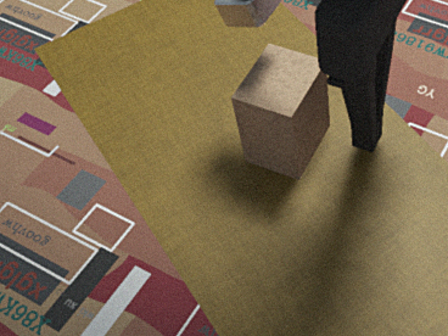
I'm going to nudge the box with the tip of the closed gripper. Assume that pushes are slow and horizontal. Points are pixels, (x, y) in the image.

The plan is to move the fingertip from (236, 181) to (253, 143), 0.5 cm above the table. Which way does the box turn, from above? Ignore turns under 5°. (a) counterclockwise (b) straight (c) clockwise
c
